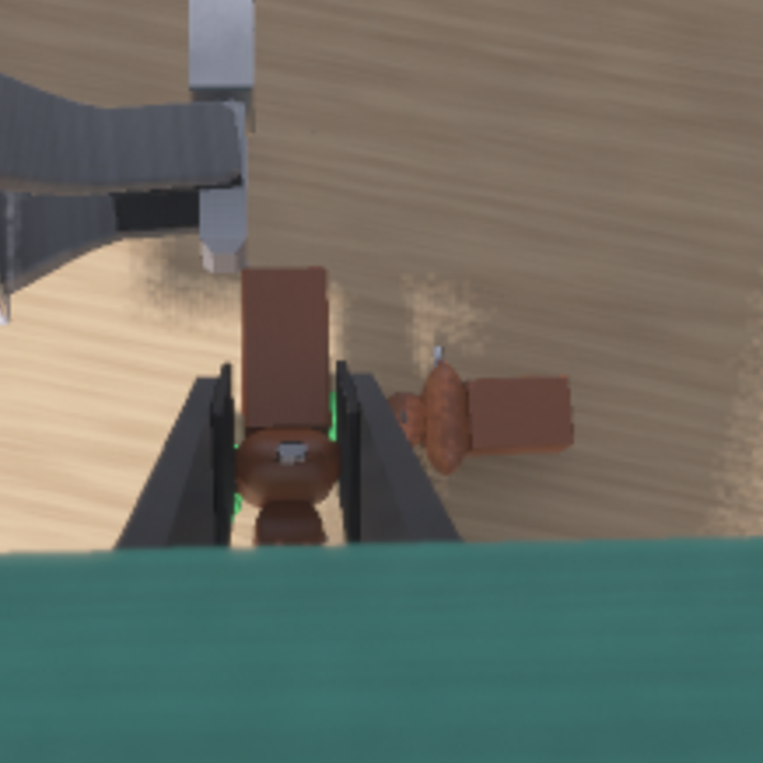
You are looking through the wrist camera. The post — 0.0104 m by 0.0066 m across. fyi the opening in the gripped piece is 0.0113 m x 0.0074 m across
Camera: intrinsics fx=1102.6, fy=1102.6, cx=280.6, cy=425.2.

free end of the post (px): [224, 263]
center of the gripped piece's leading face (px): [282, 285]
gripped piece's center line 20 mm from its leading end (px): [285, 417]
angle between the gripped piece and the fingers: 62°
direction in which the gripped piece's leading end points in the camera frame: [-0.02, -0.97, 0.22]
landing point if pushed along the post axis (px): [282, 274]

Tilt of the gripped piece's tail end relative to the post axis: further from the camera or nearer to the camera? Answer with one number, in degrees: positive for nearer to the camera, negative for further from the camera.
-2

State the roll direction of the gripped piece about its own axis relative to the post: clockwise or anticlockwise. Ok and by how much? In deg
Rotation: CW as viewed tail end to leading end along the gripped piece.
clockwise, 1°

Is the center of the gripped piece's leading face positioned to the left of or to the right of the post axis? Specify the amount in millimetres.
right, 8.4 mm

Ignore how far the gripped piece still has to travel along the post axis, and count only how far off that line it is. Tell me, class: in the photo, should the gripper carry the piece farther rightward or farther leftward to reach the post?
It should carry it farther leftward.

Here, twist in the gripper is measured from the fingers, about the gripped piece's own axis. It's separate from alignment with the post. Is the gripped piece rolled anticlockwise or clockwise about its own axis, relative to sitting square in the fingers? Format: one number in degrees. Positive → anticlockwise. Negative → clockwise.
-3

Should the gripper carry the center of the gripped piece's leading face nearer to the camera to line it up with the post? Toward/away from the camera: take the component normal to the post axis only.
yes

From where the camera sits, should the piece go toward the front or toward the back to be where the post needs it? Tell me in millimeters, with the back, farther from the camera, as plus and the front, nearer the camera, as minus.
-4.2 mm
